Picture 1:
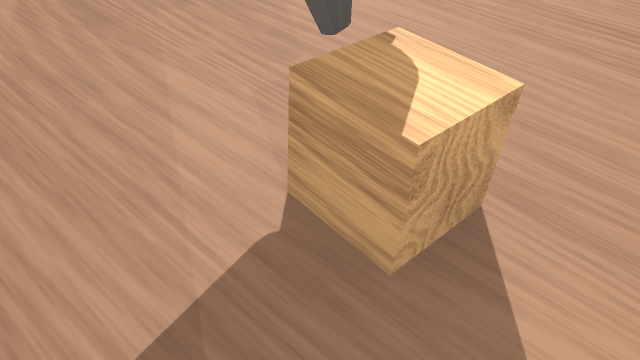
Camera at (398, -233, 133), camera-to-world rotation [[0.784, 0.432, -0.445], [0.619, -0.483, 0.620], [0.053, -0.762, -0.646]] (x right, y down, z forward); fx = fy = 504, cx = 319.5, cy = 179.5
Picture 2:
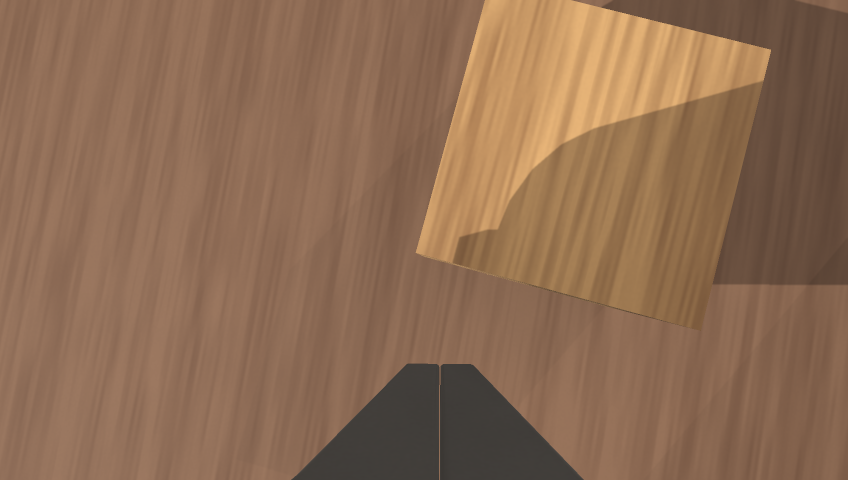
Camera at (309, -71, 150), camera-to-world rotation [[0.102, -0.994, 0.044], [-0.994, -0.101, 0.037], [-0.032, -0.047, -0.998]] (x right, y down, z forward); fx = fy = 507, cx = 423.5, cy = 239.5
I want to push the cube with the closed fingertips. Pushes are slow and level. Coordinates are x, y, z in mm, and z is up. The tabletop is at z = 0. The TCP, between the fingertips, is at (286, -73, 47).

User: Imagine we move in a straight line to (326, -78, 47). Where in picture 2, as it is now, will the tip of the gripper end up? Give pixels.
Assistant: (484, 184)

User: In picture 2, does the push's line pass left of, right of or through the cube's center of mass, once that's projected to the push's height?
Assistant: Left of it

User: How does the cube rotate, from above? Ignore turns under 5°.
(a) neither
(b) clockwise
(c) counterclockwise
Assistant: b
